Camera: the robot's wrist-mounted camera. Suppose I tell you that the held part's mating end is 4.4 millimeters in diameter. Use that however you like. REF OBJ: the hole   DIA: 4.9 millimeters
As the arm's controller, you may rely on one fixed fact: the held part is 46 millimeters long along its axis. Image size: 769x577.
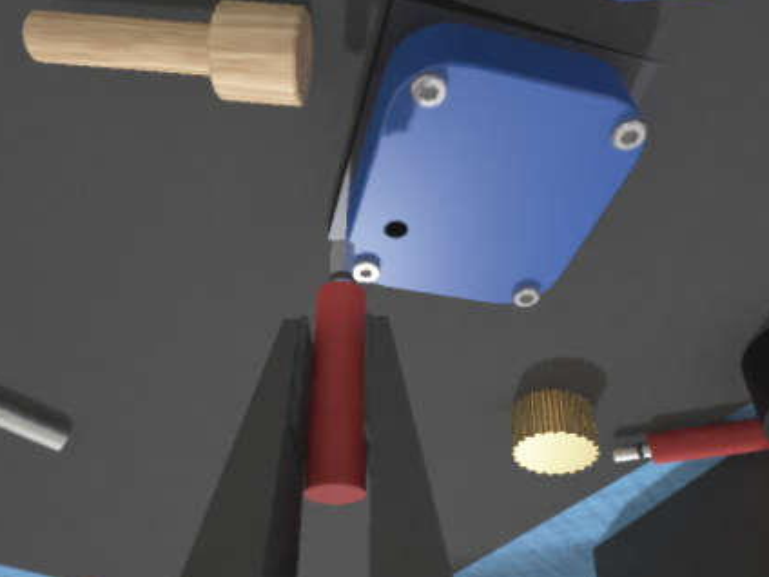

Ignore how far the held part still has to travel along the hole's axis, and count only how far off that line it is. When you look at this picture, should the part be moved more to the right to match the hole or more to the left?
right

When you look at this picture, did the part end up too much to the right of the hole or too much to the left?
left

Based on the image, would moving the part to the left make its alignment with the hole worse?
Yes

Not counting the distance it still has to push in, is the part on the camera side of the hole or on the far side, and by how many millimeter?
On the camera side, 0.8 mm.

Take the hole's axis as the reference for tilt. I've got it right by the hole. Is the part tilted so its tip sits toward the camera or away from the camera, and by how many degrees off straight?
Tip toward the camera, 6°

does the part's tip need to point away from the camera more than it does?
yes
